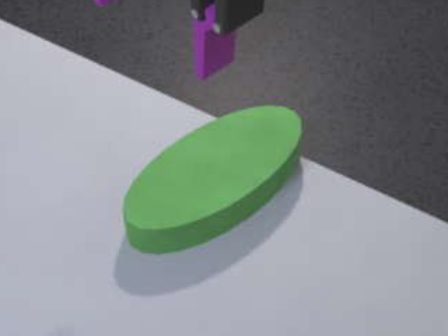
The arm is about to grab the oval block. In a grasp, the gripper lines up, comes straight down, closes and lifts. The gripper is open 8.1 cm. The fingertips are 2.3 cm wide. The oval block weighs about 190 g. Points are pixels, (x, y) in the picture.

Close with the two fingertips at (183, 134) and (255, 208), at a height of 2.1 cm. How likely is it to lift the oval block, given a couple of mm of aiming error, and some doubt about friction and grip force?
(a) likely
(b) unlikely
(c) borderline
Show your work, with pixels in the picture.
Way in: clear.
The fingers overlap it by 0.7 cm from their tips.
Width at the pads: 6.5 cm
Once gripped, the pads press on it head-on.
Weight: about 190 g
Center of mass: (217, 175), 0.1 cm horizontally from the middle of where it's gripped
The pads can hold that.
Answer: a
